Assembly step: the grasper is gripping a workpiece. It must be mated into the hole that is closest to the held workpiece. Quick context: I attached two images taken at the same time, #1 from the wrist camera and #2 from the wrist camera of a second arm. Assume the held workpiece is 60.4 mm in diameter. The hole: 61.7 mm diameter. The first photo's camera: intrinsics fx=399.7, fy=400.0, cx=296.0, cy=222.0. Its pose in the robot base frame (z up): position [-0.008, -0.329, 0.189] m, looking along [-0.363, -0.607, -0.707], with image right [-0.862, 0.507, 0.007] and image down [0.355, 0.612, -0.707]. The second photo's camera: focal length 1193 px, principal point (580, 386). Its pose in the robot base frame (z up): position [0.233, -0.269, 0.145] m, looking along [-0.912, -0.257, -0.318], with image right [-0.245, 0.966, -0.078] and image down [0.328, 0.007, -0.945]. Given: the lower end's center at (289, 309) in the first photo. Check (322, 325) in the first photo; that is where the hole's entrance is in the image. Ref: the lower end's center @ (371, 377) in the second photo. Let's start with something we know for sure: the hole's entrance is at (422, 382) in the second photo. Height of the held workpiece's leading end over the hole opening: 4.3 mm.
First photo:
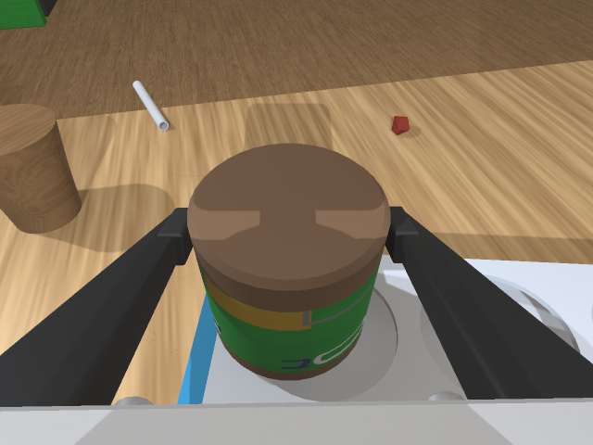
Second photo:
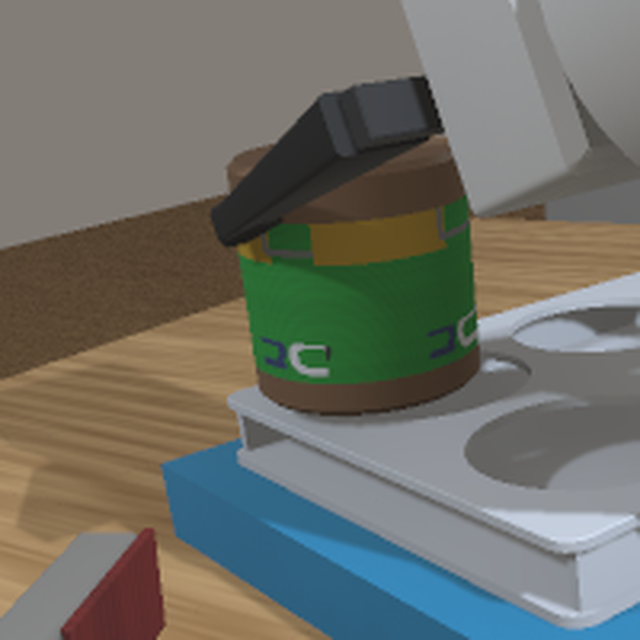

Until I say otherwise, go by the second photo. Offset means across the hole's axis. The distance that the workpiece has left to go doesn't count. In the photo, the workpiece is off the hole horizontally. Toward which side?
The left side

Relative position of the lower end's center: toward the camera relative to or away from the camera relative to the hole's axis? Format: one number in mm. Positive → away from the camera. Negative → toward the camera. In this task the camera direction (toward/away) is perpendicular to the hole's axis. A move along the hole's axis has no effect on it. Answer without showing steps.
-4

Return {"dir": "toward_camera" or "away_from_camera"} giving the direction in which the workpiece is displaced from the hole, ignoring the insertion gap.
{"dir": "toward_camera"}

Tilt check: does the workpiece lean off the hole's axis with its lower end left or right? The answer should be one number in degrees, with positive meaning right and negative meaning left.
-2

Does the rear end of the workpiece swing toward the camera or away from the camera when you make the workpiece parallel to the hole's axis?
Away

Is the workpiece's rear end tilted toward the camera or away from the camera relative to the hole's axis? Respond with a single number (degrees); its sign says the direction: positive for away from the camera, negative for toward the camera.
-2
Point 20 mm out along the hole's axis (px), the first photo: (324, 297)
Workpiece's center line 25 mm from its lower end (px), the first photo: (289, 273)
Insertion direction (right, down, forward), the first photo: [-0.01, 0.71, 0.71]
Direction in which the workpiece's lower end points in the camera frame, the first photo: [-0.01, 0.68, 0.74]
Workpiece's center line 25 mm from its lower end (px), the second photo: (361, 290)
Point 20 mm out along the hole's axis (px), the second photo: (413, 313)
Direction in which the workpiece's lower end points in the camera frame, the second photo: [0.05, 0.94, 0.35]
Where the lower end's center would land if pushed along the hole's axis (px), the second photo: (373, 392)
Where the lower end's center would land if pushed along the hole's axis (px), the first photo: (289, 314)

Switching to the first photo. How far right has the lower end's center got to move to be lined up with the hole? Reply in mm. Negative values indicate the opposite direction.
13
